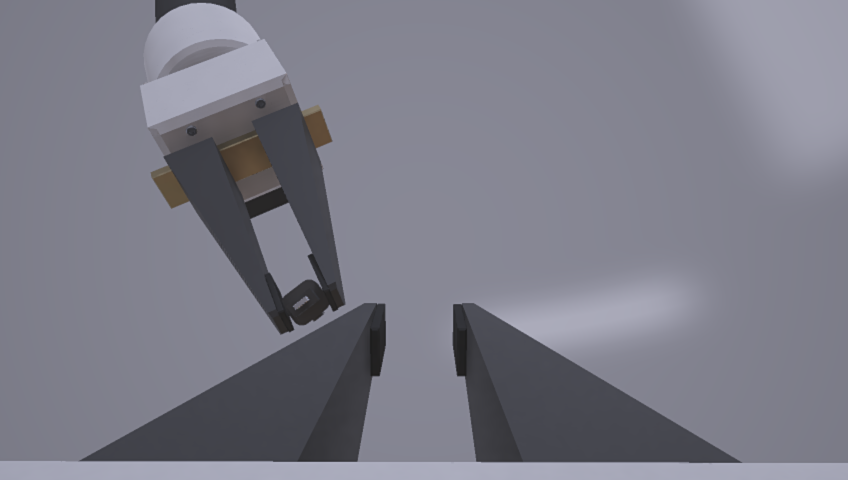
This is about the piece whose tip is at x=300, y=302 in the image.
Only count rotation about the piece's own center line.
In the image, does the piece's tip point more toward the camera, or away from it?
Toward
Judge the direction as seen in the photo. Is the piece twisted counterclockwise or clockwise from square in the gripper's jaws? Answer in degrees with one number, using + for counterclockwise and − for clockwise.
13
